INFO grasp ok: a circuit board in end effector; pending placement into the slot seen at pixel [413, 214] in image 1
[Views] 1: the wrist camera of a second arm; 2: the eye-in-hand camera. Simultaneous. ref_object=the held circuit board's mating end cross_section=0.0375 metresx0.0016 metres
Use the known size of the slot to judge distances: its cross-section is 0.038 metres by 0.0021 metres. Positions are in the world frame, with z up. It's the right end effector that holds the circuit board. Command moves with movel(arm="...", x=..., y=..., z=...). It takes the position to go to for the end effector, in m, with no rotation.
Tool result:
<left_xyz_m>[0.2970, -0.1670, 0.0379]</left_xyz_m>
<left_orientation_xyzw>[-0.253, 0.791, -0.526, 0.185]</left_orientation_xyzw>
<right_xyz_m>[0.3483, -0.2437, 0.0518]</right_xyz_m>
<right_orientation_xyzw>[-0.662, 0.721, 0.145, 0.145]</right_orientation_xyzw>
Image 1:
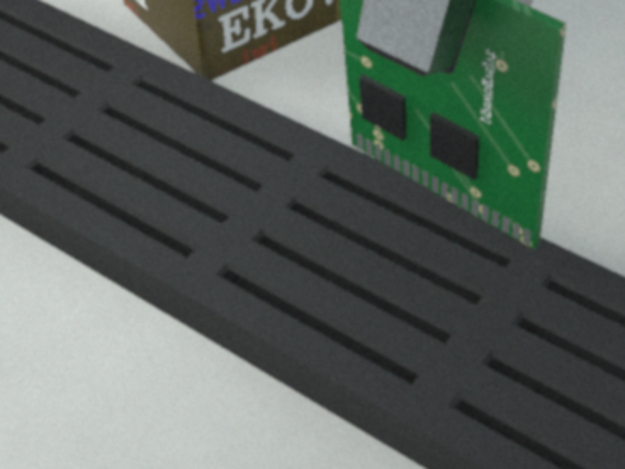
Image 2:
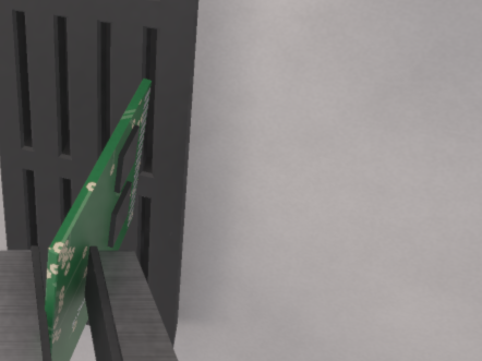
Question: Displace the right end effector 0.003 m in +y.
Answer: movel(arm="right", x=0.3483, y=-0.2407, z=0.0518)
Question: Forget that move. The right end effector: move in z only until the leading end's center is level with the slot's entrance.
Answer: movel(arm="right", x=0.3483, y=-0.2437, z=0.0426)
